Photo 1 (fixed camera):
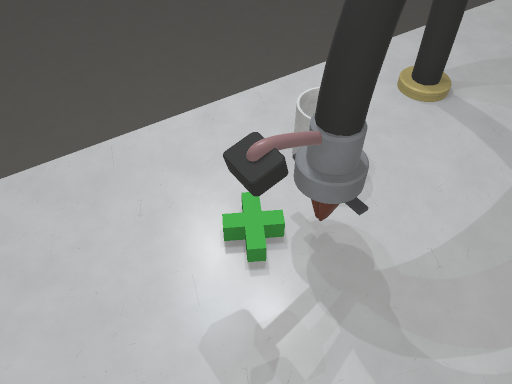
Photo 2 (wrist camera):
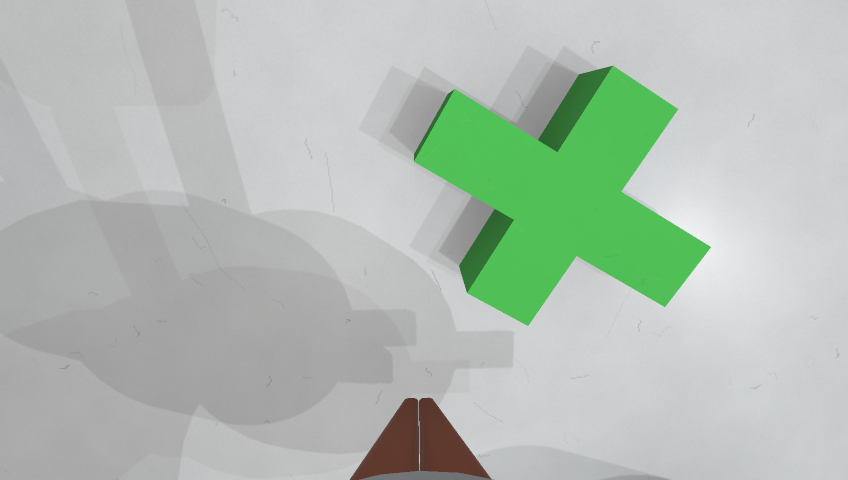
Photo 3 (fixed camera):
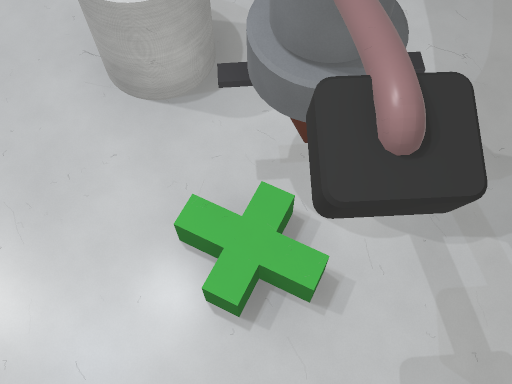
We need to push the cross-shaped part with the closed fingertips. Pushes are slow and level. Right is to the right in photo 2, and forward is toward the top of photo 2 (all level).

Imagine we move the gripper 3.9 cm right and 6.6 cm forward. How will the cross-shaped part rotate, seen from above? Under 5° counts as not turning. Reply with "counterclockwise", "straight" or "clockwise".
straight
